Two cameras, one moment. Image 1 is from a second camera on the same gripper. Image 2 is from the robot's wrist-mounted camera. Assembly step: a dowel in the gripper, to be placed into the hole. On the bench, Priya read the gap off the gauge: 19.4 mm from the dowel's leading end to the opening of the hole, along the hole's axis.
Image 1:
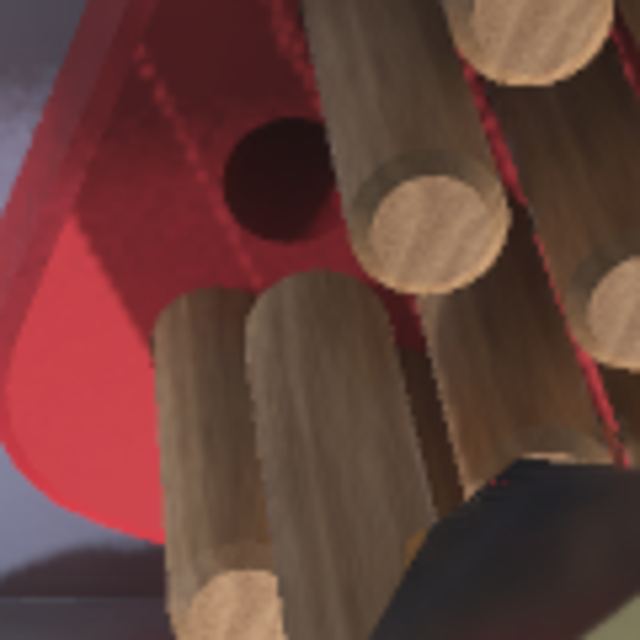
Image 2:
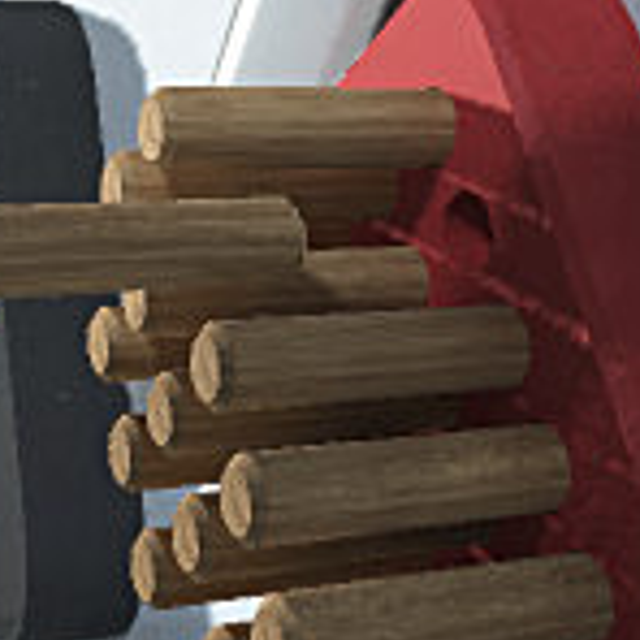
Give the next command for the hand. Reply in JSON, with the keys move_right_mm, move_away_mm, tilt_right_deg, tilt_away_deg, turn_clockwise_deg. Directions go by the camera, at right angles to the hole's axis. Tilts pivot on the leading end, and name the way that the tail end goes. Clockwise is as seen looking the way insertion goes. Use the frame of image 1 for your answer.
{"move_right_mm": 0.0, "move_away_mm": 0.0, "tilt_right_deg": 0, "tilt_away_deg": 0, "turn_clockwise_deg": 0}
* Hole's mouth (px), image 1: [291, 181]
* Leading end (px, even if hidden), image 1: [315, 327]
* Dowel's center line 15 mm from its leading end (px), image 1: [341, 463]
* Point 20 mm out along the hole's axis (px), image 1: [317, 331]
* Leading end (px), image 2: [291, 239]
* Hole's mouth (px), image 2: [466, 233]
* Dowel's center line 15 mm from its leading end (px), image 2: [142, 245]
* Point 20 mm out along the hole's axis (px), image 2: [285, 240]
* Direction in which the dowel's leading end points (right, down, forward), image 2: [0.93, -0.05, 0.36]
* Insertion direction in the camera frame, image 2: [0.93, -0.04, 0.36]
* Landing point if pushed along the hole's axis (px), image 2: [466, 232]
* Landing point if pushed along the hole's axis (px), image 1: [290, 182]
